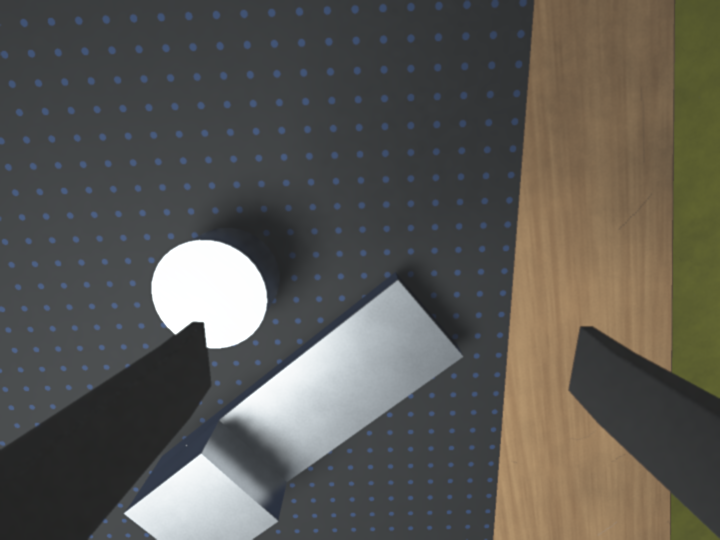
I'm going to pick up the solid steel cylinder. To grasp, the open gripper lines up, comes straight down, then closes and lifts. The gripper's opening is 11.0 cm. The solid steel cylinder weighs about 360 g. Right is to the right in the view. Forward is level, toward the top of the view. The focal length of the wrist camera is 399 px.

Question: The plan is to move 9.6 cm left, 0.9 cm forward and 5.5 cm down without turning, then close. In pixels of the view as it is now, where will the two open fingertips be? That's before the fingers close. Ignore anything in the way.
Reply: [27, 273] and [285, 277]

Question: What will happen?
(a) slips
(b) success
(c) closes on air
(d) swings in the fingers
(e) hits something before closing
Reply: b

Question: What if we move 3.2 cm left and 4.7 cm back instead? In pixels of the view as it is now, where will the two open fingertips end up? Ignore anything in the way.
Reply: [128, 481] and [457, 485]

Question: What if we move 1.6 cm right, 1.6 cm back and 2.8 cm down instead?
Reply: [281, 358] and [572, 362]
